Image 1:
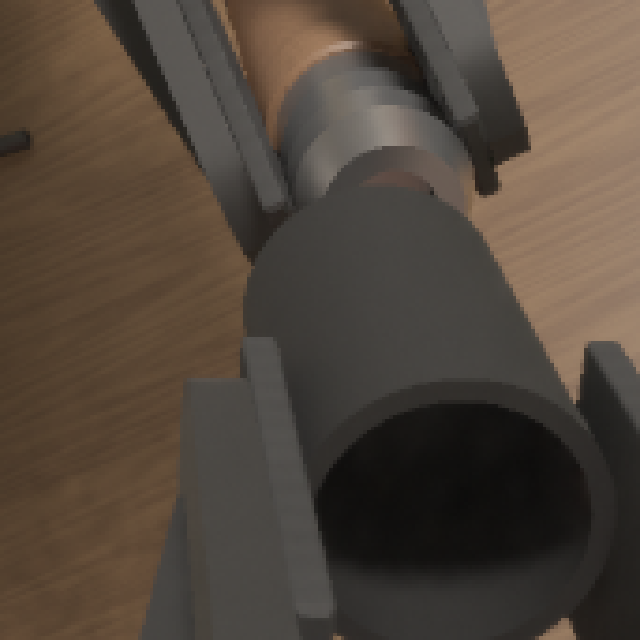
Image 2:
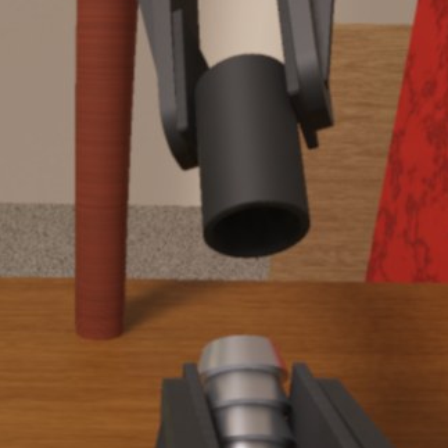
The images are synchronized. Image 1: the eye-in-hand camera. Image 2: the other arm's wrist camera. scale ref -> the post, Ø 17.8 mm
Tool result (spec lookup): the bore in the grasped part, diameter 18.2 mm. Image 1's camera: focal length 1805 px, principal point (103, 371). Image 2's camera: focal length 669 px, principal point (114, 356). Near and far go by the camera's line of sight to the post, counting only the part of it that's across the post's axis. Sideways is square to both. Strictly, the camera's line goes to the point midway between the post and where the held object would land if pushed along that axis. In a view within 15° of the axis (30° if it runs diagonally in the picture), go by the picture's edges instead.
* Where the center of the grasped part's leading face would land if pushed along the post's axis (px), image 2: (266, 343)

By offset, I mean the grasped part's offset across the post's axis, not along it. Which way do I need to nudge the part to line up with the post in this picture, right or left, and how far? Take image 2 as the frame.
Left, 5.2 mm
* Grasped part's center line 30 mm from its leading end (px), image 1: (433, 480)
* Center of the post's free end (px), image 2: (238, 349)
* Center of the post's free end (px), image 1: (393, 215)
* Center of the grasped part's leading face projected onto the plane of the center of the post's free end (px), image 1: (335, 205)
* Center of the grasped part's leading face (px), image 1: (371, 306)
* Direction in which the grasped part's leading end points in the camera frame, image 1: [-0.01, -0.43, 0.90]
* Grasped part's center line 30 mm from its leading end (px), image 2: (245, 114)
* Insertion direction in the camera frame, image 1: [-0.01, -0.43, 0.90]
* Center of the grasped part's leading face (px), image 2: (256, 232)

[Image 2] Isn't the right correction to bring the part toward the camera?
No

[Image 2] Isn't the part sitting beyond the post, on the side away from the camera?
No
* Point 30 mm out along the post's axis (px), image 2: (229, 216)
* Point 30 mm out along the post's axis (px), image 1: (449, 345)
